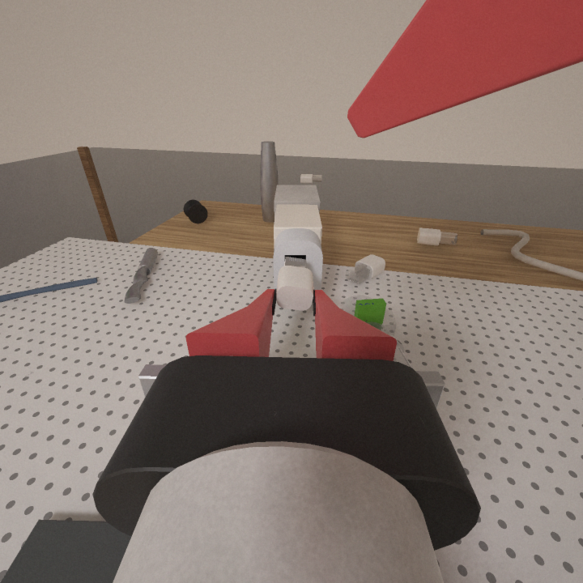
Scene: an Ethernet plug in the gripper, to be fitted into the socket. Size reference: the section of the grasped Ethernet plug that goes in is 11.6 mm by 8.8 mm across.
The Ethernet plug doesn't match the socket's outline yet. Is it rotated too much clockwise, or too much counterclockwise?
It's rotated too much clockwise.
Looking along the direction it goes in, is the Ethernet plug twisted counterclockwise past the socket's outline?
No.
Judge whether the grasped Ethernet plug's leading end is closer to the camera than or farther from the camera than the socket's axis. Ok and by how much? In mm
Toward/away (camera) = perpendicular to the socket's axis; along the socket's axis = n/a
2.1 mm closer
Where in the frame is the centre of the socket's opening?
(295, 260)
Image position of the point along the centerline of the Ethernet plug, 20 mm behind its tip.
(295, 282)
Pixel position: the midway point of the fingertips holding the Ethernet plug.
(294, 293)
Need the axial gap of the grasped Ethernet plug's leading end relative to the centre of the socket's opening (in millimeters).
7.2
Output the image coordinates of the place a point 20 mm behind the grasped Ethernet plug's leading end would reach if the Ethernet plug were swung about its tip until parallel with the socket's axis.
(295, 281)
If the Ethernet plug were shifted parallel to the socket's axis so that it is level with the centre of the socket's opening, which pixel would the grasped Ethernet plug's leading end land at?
(295, 257)
